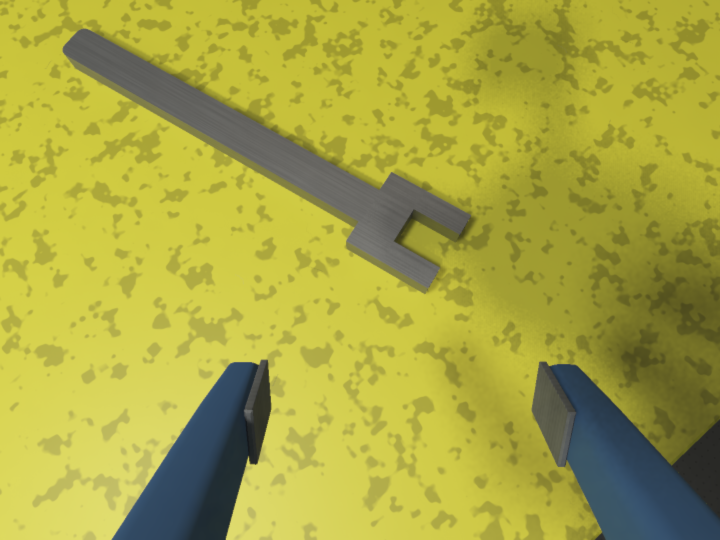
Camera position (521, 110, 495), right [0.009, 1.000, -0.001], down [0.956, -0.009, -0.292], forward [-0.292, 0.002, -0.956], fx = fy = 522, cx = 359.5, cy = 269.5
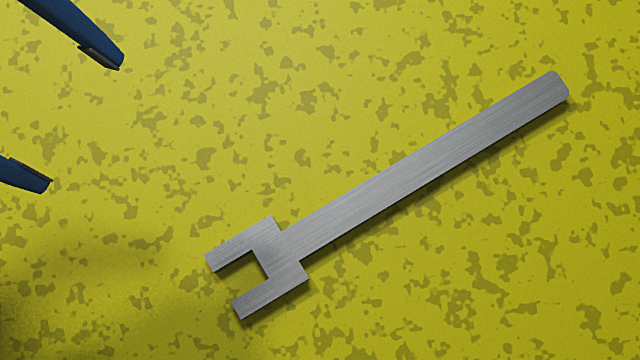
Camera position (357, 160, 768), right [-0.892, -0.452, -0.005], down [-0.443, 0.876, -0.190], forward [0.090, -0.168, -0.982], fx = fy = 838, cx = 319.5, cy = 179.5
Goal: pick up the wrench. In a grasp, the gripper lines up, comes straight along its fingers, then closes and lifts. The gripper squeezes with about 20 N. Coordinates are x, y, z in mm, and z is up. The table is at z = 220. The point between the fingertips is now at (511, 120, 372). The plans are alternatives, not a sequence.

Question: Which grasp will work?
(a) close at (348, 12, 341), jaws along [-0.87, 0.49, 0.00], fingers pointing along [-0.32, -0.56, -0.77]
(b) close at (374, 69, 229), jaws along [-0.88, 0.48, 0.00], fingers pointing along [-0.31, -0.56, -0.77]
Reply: (b)

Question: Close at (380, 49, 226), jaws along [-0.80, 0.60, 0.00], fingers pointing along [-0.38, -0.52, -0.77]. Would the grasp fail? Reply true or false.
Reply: false

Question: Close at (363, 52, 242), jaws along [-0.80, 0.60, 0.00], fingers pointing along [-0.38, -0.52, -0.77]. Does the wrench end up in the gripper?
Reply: No

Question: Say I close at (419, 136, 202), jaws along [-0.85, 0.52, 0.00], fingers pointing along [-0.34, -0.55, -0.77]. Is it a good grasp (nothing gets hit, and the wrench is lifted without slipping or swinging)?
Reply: No

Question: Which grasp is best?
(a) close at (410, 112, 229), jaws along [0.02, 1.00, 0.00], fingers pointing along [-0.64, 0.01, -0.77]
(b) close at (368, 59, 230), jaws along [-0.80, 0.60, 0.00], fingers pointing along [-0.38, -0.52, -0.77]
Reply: (b)

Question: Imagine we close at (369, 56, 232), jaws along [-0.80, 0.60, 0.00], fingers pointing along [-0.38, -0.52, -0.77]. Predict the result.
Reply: It's held firmly, and lifts cleanly.
